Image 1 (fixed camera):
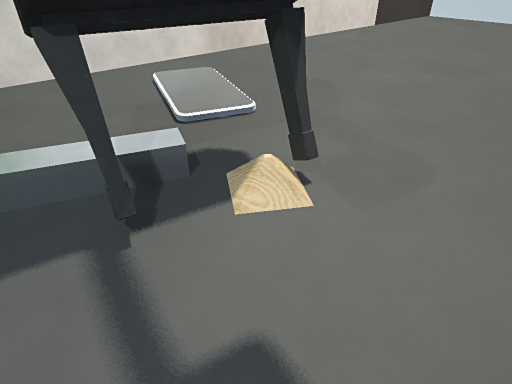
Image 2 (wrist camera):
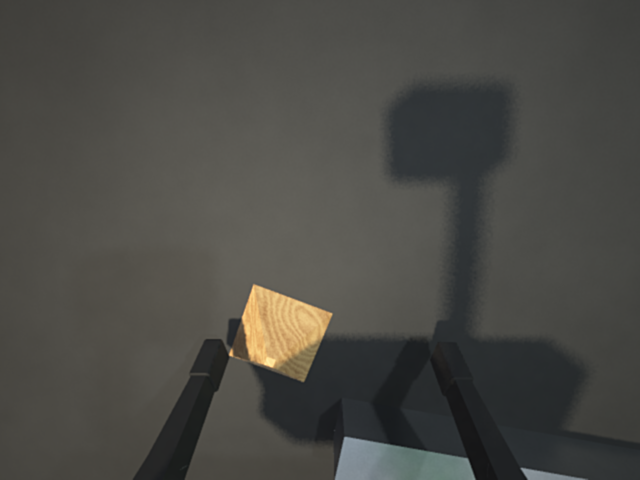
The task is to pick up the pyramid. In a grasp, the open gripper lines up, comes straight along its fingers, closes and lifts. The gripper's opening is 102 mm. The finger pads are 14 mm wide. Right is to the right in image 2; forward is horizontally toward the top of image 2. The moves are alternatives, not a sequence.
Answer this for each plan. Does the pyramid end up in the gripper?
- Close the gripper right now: No
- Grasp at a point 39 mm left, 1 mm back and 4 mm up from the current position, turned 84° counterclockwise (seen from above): No
